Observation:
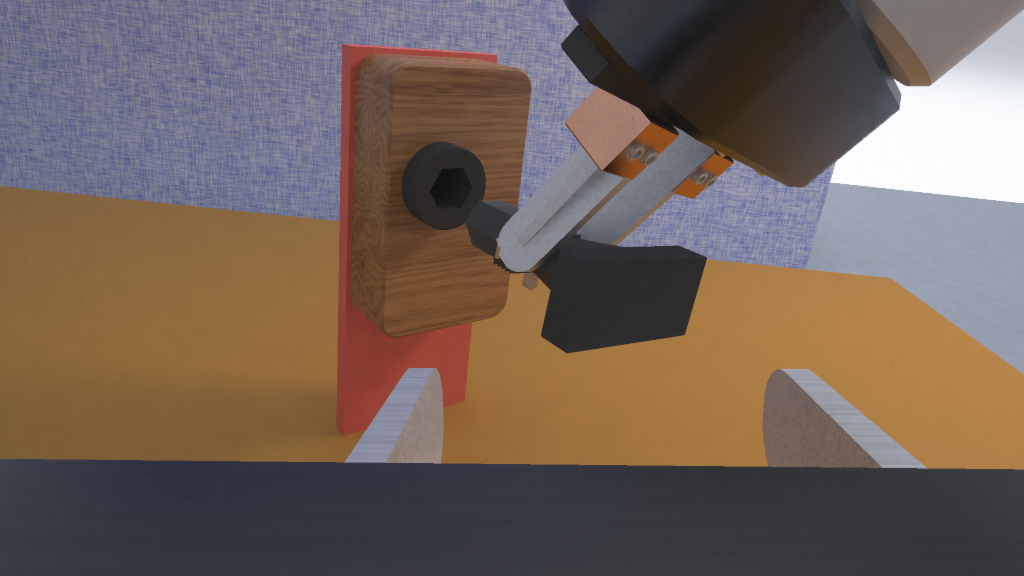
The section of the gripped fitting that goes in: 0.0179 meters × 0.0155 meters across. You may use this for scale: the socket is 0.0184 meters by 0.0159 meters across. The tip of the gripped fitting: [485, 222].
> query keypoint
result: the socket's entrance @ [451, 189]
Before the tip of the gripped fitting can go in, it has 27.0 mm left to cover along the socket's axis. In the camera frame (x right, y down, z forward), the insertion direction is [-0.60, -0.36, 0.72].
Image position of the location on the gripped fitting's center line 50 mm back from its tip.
[584, 273]

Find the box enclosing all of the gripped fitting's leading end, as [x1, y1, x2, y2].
[465, 201, 504, 243]

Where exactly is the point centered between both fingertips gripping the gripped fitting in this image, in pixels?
[533, 263]

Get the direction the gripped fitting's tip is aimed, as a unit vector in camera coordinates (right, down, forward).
[-0.60, -0.36, 0.72]

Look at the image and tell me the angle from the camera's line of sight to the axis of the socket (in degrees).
36.0 deg

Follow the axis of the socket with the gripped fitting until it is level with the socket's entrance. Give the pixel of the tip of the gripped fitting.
[443, 200]

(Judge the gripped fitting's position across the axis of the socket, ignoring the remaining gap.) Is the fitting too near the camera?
Yes

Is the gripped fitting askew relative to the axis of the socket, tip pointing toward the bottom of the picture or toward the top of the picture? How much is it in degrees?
0.0 deg

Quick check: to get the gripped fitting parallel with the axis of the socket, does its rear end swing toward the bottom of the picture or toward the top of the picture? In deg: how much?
0.0 deg

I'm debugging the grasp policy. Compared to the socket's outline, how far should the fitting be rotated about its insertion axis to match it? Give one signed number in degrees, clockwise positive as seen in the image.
-5.7°

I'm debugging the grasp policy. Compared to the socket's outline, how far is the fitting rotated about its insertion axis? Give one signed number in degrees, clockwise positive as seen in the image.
5.7°

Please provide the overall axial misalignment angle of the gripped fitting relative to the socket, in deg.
0.0 deg
